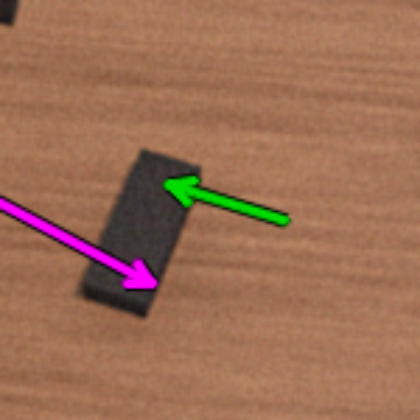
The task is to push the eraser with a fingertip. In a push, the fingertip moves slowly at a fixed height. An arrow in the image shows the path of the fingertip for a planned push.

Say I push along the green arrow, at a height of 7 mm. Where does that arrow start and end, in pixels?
From (284, 220) to (169, 184)

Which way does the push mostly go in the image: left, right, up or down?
left

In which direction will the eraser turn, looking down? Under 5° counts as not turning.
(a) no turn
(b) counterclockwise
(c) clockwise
b
